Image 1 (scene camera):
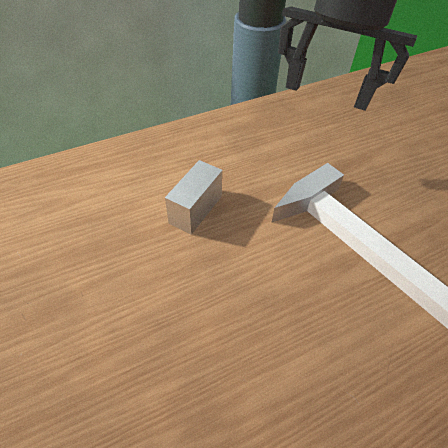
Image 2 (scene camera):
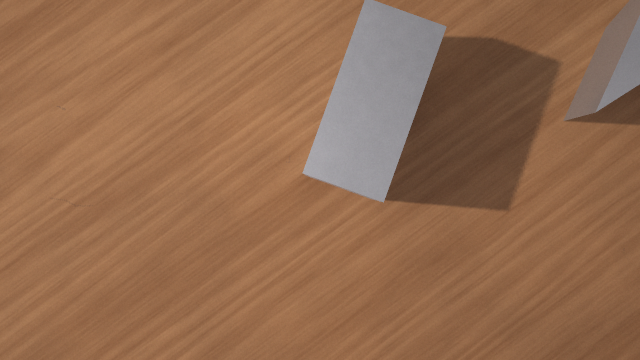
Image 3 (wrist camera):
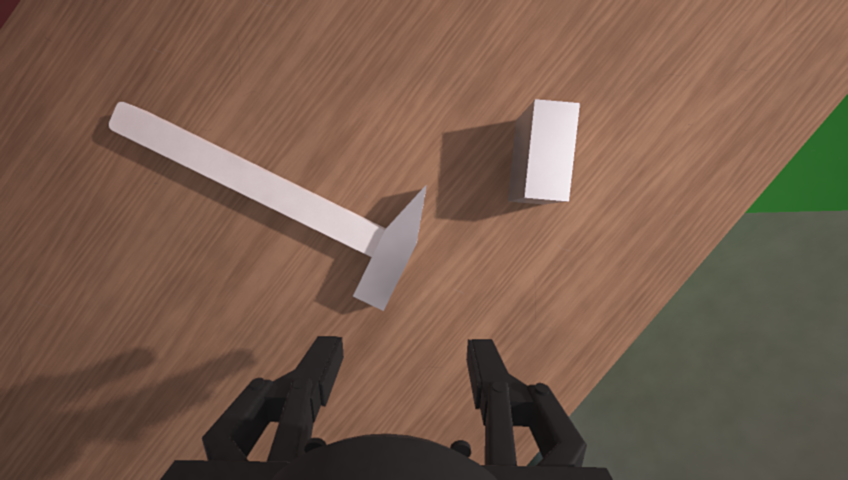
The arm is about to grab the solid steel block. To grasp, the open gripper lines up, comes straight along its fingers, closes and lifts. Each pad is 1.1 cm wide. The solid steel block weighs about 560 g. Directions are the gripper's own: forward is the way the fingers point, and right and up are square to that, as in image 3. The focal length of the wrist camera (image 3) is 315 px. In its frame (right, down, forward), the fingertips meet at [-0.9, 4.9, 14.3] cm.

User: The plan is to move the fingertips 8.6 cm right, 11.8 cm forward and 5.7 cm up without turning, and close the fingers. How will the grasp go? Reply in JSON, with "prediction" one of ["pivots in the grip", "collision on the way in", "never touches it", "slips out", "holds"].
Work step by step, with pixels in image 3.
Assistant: Open fingertips: [491, 184] and [566, 185]
Their height above the table: 0.6 cm
Way in: clear.
The fingers overlap it by 3.7 cm from their tips.
Width at the pads: 2.9 cm
Once gripped, the pads press on it head-on.
Weight: about 560 g
Center of mass: [540, 157]
The pads can hold that.
Answer: {"prediction": "holds"}

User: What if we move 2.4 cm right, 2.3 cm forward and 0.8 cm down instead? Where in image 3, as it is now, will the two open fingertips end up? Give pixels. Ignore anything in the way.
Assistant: [399, 332] and [505, 334]

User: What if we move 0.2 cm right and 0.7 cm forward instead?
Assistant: [350, 336] and [468, 339]

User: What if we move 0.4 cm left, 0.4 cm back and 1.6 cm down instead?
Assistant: [333, 382] and [456, 384]

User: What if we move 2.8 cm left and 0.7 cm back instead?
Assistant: [274, 355] and [404, 357]
